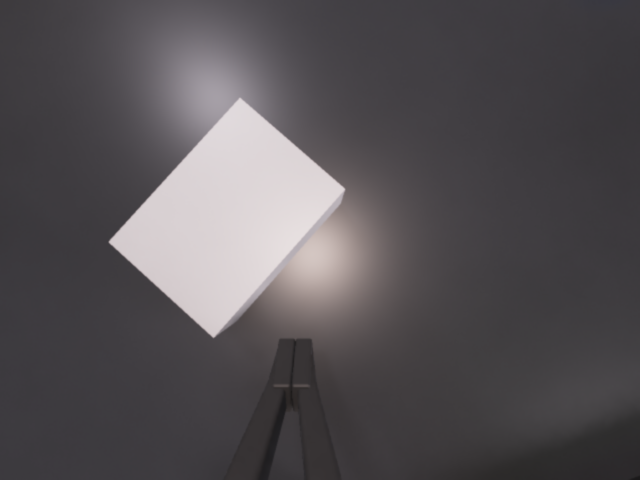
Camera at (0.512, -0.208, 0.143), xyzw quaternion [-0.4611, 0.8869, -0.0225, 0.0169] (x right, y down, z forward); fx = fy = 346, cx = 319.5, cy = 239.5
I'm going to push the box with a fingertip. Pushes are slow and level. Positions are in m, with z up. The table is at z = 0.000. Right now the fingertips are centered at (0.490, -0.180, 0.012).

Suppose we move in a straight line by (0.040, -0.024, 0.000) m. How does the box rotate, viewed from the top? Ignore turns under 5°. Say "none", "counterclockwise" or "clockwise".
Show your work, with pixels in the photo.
The push goes from (296, 350) to (288, 227).
In the photo, it goes mostly up.
The center of mass is at (238, 220).
The push's line passes right of the center of mass.
Pushing up, right of the center of mass, turns it counterclockwise.
Answer: counterclockwise
